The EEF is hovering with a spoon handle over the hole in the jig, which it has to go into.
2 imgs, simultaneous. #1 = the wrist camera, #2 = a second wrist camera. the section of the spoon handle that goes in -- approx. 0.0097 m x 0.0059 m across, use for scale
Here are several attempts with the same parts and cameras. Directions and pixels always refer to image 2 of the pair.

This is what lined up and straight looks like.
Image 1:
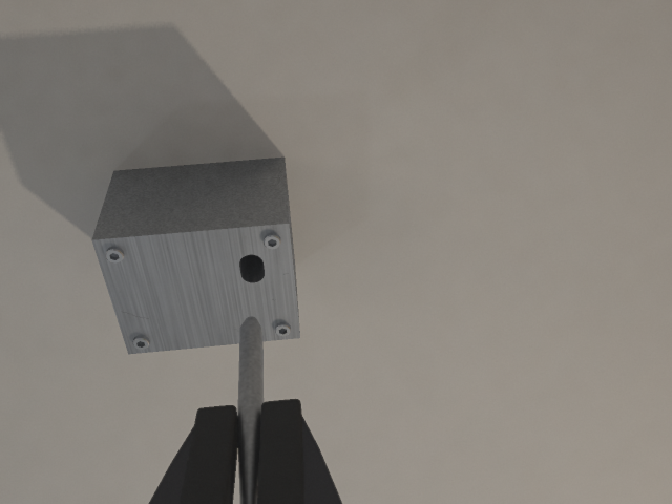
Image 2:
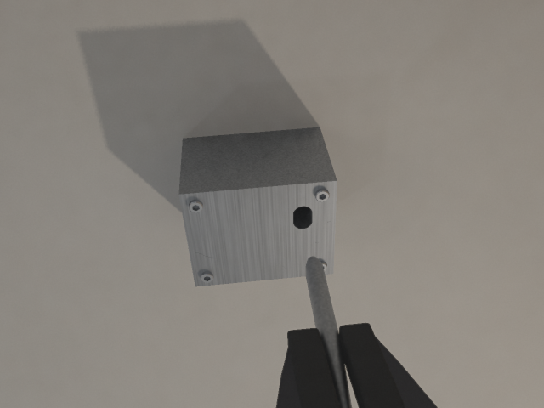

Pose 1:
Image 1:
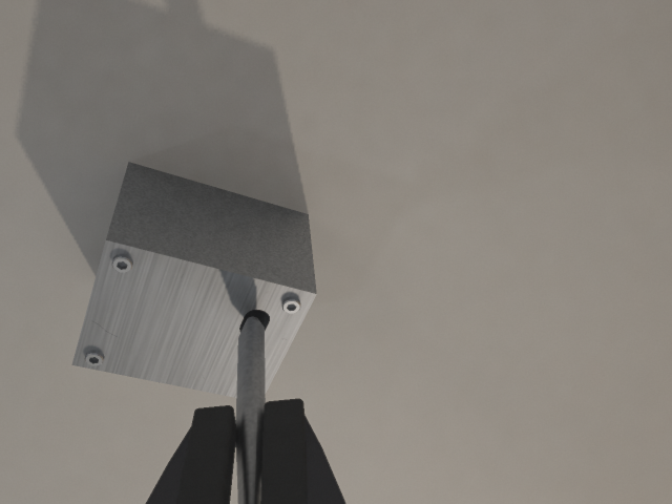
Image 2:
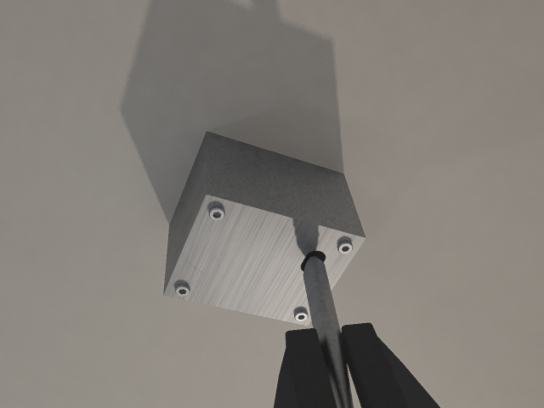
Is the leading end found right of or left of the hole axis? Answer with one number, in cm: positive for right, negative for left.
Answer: -0.03
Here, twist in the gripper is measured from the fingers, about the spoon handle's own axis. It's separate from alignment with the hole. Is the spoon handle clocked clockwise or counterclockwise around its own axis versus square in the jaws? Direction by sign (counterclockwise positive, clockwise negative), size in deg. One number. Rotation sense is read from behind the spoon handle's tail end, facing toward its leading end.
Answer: -25
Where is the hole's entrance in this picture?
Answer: (313, 262)
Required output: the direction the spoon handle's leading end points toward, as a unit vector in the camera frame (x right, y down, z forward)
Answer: [-0.09, -0.61, 0.79]

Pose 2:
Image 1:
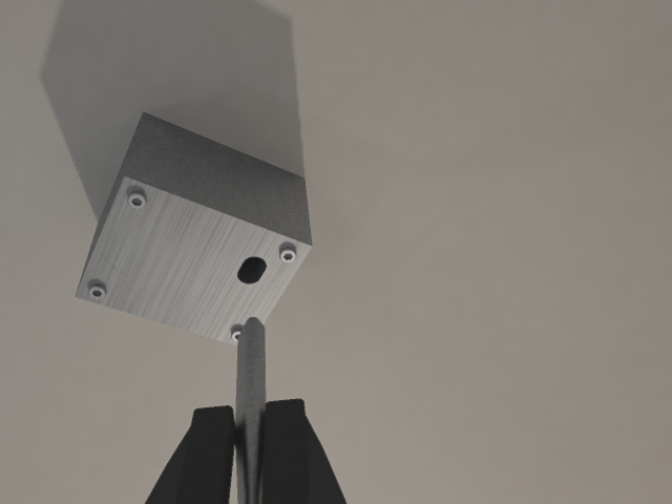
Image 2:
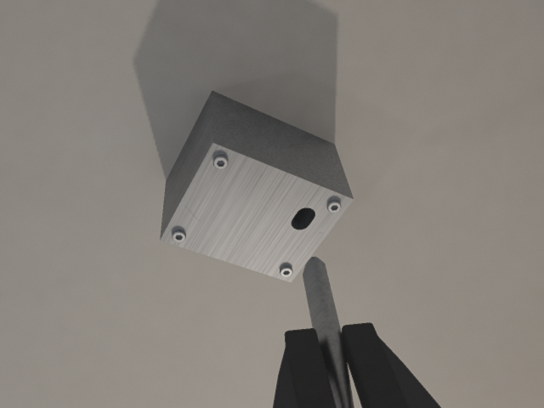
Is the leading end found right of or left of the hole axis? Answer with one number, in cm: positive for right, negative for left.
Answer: -0.01
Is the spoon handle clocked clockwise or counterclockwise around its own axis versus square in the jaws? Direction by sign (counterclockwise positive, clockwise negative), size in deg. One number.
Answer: -31
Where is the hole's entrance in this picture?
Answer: (303, 218)
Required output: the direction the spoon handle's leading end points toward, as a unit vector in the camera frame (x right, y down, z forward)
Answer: [-0.09, -0.61, 0.79]
